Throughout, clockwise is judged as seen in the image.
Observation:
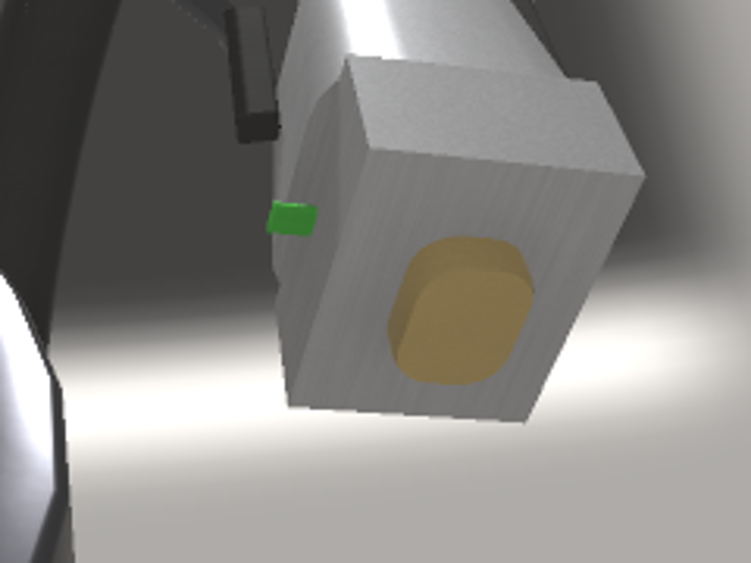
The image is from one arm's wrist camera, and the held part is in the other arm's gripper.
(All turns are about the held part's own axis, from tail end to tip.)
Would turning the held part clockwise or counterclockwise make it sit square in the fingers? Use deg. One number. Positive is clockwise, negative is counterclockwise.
-16
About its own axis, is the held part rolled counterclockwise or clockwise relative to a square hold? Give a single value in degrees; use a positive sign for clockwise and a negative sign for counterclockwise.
+16
